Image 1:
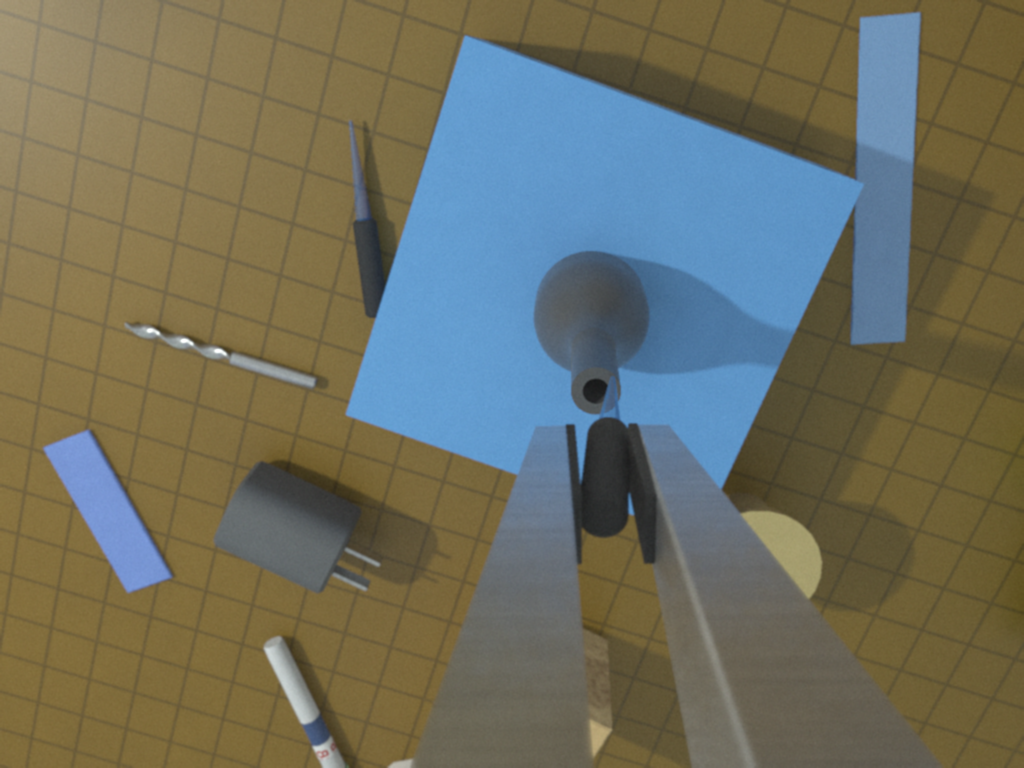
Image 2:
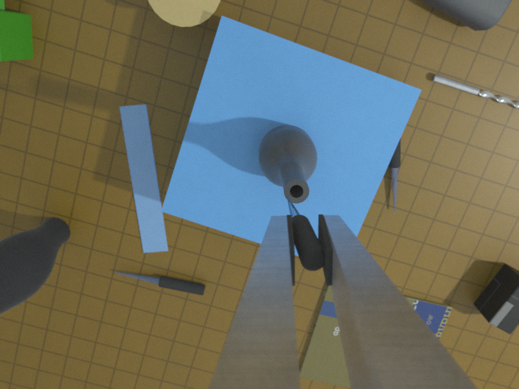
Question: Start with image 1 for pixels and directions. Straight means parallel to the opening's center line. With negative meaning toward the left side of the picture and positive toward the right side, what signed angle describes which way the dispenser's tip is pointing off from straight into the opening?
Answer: +4°

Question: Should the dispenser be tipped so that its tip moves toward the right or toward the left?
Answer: Its tip should move toward the left.

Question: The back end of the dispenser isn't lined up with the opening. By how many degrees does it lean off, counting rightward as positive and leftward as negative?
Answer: -4°

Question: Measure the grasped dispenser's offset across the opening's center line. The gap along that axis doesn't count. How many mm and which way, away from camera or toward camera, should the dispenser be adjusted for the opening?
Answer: 3.4 mm away from the camera.

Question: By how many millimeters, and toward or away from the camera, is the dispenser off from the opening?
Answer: 3.4 mm toward the camera.

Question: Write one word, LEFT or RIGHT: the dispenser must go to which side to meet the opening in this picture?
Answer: LEFT

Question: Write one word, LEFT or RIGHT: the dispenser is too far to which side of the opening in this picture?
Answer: RIGHT

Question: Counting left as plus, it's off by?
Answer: -4.4 mm
